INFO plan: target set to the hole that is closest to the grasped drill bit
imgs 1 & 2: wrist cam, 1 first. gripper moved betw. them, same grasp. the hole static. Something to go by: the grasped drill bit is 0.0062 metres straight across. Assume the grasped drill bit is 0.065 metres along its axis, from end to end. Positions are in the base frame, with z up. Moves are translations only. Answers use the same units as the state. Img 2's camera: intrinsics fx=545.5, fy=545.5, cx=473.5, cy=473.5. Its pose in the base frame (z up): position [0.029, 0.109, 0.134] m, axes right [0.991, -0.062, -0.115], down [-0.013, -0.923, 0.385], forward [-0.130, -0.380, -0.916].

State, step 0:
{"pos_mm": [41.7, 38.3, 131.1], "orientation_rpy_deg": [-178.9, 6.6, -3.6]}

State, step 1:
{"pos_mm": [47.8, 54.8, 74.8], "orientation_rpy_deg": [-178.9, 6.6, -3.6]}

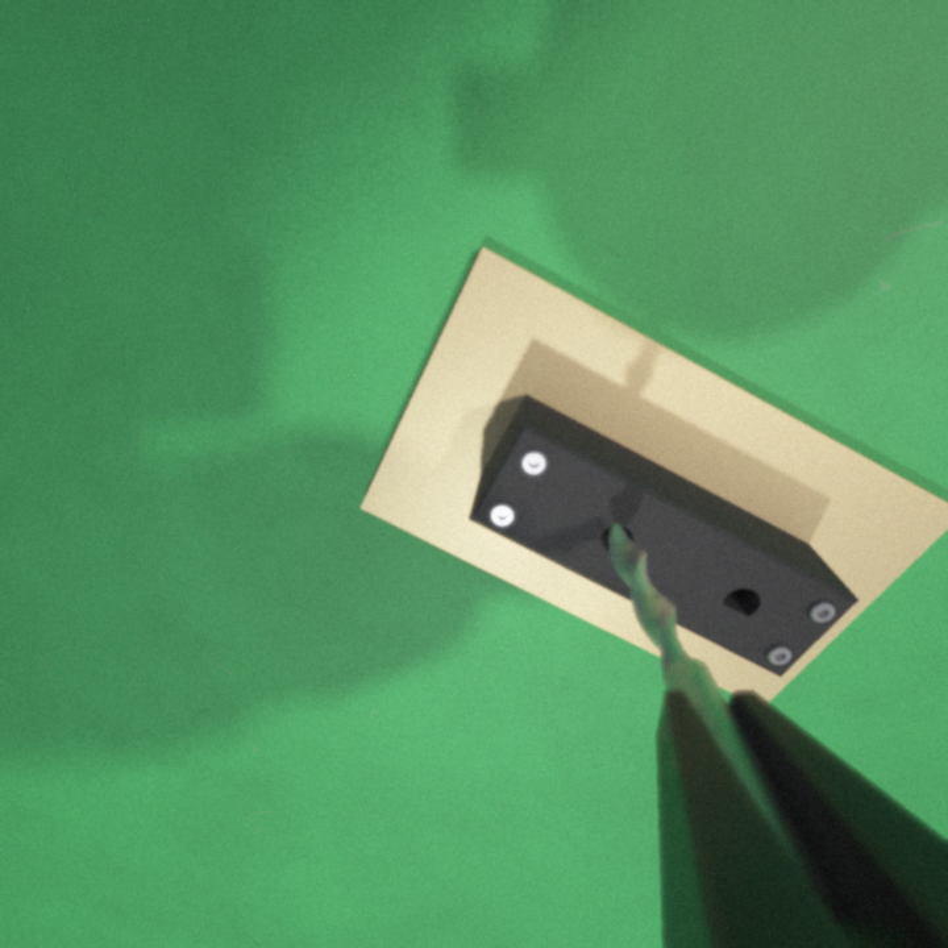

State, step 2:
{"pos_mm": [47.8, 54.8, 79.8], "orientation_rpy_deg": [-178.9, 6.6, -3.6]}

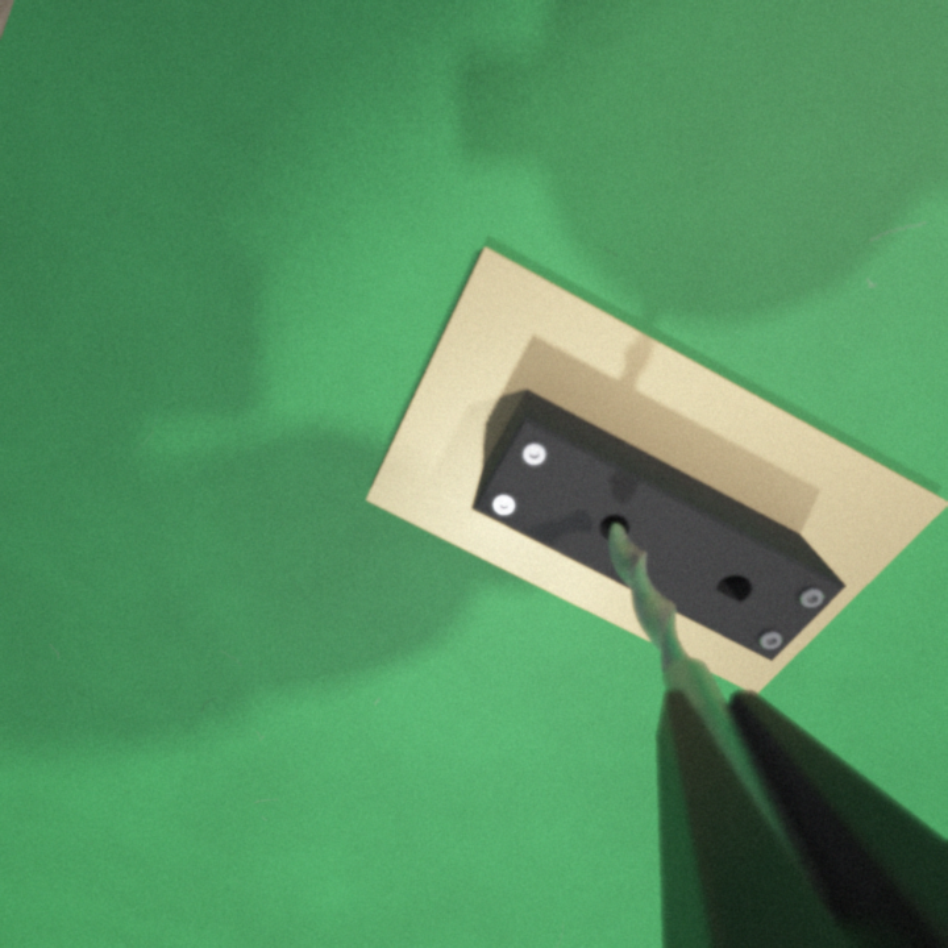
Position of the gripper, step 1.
[47.8, 54.8, 74.8]

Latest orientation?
[-178.9, 6.6, -3.6]

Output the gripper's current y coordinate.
54.8 mm

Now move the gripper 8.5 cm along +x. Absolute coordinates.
[132.8, 54.8, 79.8]
